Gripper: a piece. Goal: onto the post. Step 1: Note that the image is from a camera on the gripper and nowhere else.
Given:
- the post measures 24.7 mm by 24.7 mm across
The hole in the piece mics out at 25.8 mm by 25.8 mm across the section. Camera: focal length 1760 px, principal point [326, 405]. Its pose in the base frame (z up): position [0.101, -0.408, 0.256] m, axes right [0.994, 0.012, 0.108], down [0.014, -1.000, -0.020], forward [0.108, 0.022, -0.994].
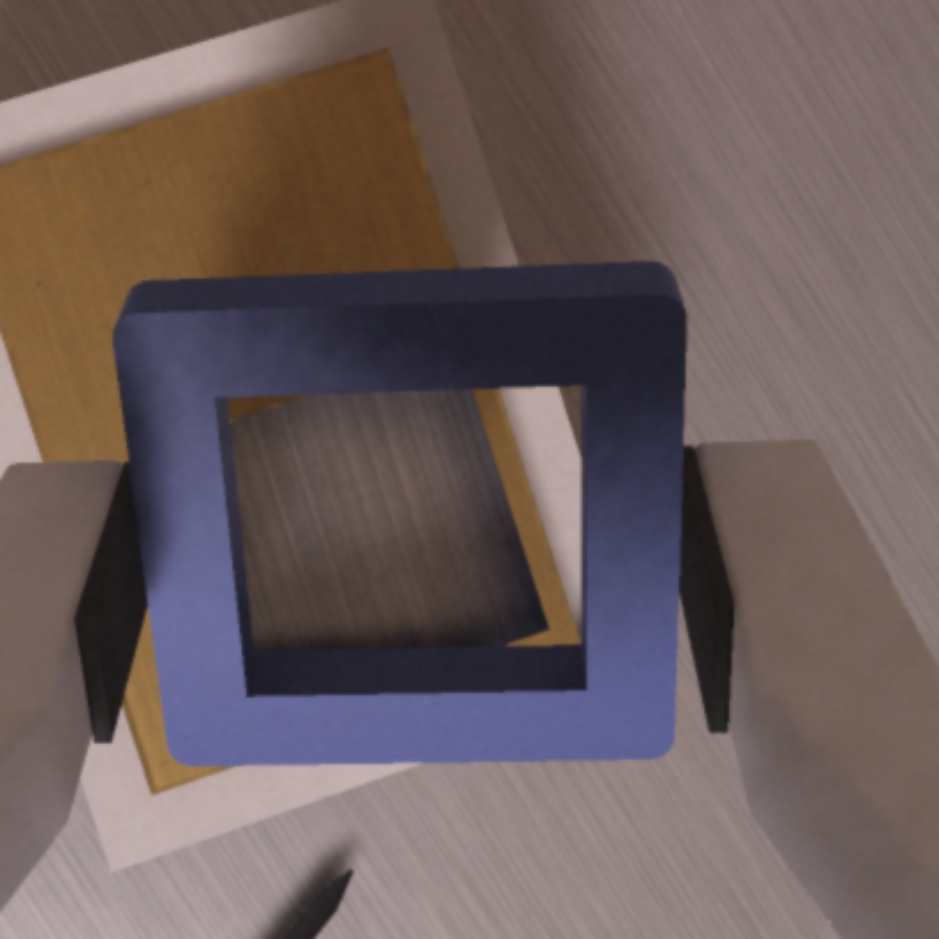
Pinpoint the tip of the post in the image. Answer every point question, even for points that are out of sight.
[364, 535]

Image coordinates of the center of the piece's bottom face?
[409, 507]

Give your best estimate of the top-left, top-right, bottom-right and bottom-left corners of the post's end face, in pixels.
[175, 439], [458, 347], [549, 629], [268, 726]

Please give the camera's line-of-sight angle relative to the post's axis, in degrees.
8°

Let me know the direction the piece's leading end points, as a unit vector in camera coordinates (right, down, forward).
[0.06, -0.46, 0.88]

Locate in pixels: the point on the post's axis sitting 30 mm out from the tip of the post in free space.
[423, 560]

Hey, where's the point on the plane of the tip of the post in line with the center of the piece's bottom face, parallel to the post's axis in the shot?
[385, 501]

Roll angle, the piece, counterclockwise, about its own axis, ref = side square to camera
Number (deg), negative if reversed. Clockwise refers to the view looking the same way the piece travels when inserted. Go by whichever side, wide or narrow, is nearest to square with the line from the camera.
4

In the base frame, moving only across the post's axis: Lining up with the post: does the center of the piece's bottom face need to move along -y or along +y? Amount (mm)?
-y, 2.8 mm

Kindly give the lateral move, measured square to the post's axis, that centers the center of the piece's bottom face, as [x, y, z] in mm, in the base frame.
[-1.7, -2.8, 0.0]

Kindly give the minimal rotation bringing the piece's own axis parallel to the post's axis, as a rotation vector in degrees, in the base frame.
[-29, 9, 0]

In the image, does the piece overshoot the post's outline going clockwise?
Yes.

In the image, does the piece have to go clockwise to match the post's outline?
No.

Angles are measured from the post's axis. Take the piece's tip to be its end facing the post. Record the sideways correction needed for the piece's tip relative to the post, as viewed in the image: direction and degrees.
Left, 9°

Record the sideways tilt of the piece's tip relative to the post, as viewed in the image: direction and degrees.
Right, 9°

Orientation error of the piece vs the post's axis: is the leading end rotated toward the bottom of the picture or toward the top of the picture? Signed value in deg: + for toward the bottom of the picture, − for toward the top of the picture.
-29

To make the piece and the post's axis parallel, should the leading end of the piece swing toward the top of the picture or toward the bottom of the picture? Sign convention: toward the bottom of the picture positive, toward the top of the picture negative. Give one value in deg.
29

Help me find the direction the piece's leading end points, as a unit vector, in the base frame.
[0.15, 0.48, -0.86]

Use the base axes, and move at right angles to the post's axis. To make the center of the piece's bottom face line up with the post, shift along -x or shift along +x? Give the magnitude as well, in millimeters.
-x, 1.7 mm

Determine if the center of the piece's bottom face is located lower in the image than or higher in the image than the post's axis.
higher

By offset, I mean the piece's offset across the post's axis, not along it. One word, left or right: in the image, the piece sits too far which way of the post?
right

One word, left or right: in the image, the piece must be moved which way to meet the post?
left
